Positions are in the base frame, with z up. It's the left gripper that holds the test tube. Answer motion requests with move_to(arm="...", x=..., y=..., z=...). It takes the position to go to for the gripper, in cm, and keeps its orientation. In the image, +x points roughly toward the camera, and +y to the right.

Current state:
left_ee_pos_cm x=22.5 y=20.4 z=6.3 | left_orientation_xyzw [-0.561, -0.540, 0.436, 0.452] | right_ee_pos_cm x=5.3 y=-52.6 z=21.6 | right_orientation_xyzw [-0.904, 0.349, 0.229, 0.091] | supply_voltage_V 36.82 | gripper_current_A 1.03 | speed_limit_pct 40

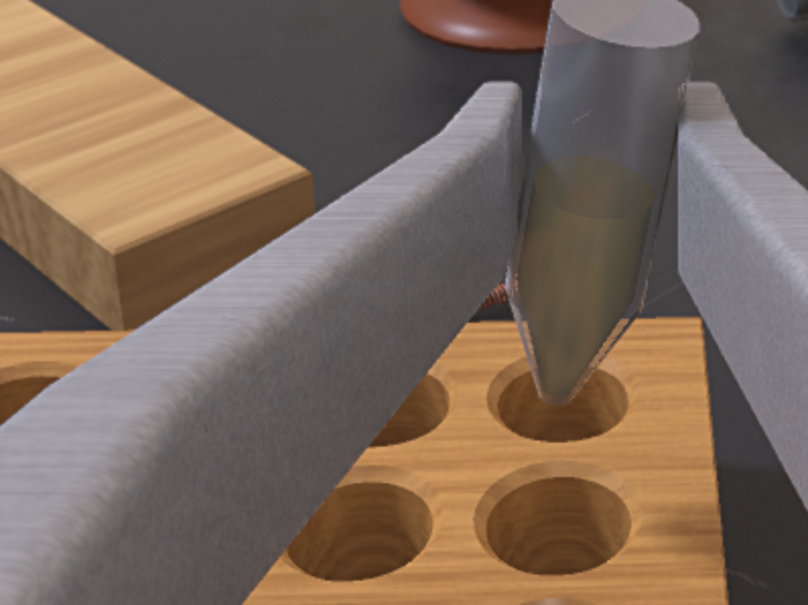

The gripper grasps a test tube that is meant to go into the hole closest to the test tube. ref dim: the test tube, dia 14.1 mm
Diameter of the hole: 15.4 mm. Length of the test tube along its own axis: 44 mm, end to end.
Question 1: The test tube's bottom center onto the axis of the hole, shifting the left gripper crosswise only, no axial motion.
move_to(arm="left", x=22.6, y=20.4, z=6.3)

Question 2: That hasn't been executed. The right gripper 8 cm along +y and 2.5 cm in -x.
move_to(arm="right", x=2.8, y=-44.6, z=21.6)
